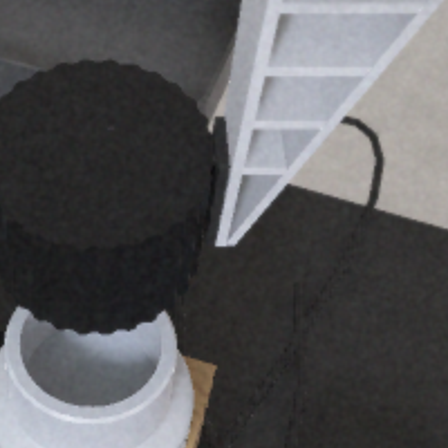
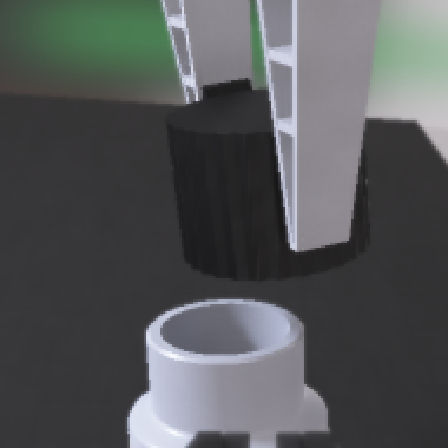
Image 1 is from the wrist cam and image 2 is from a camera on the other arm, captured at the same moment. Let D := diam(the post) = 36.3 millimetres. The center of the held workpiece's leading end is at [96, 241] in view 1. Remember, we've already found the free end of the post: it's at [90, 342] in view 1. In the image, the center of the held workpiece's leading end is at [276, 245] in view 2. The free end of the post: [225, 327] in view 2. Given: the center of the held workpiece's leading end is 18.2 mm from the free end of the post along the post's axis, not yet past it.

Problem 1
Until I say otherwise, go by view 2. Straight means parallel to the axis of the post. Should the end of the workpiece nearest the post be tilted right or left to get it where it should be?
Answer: left
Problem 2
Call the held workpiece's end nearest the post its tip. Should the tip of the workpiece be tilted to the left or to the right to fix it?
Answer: The tip should be tilted to the left.
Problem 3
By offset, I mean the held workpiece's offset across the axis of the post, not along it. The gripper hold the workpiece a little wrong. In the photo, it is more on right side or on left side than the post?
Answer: Right side
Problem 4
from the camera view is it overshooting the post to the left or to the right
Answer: to the right
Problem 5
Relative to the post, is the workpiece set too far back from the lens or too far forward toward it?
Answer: Too far back from the lens, 3.8 mm.
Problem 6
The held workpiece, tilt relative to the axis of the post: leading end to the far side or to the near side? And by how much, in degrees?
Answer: Far side, 0.5 degrees
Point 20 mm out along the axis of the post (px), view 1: [92, 289]
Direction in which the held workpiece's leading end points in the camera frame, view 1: [0.00, 0.57, 0.82]
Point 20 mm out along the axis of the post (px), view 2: [222, 245]
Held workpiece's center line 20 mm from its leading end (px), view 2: [268, 159]
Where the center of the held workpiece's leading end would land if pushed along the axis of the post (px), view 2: [277, 320]
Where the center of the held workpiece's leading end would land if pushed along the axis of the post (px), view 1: [94, 291]
